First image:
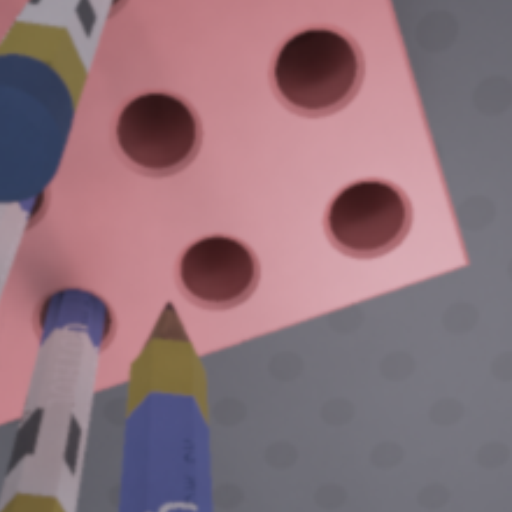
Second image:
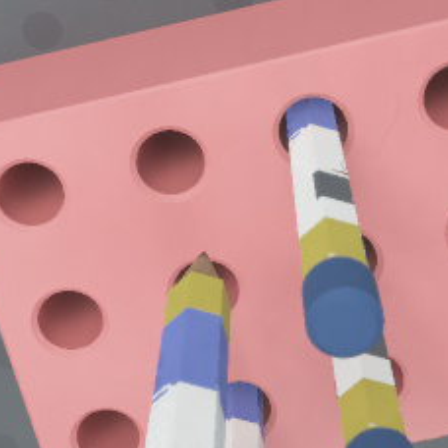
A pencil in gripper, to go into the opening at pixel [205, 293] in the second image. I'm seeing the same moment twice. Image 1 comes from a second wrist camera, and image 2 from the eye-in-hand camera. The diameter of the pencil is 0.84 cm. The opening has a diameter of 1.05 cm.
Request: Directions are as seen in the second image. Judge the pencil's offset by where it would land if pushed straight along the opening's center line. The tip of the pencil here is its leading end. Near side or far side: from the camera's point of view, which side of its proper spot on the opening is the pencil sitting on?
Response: Near side
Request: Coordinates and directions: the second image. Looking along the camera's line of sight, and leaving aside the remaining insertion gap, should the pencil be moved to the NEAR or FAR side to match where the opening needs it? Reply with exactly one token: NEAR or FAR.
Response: FAR
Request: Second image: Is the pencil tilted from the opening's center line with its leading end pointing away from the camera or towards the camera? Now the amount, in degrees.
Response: 0 degrees
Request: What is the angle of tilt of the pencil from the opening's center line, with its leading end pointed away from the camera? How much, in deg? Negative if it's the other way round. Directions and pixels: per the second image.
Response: 0
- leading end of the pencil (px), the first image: [169, 304]
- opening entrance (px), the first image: [156, 133]
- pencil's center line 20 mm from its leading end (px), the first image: [167, 399]
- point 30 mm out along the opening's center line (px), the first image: [147, 230]
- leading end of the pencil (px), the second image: [203, 254]
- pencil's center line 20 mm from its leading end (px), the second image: [197, 321]
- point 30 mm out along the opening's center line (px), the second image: [199, 393]
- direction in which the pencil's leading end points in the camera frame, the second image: [0.00, -0.34, 0.94]
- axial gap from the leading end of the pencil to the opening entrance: 18.7 mm
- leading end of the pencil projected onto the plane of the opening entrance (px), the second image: [207, 203]
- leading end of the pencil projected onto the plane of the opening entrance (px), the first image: [171, 238]
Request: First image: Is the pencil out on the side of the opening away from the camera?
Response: Yes
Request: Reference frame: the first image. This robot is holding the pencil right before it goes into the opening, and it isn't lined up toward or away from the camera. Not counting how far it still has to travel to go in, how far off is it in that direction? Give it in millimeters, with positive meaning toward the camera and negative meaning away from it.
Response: -15.1 mm
